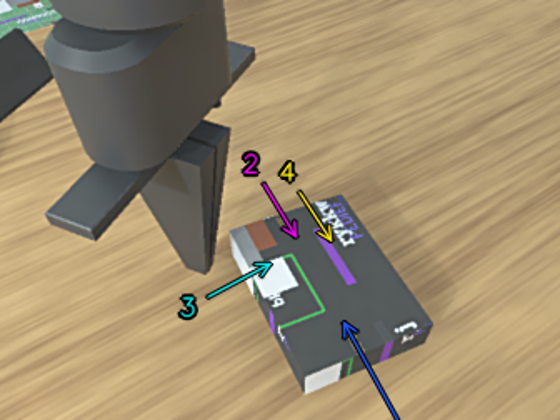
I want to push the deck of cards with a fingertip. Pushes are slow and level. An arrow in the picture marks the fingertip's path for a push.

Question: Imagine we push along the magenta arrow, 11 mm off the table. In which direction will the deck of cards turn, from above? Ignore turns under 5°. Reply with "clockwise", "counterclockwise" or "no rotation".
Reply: no rotation
